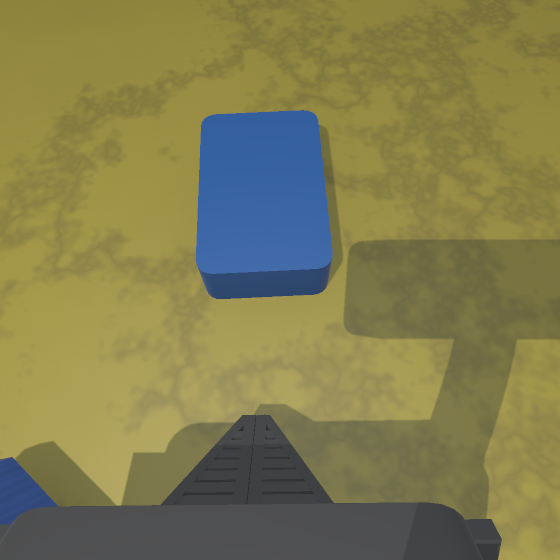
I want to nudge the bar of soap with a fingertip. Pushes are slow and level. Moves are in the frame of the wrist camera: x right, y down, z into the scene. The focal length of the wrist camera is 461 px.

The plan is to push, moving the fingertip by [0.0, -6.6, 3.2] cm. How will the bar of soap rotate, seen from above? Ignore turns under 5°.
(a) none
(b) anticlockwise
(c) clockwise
a
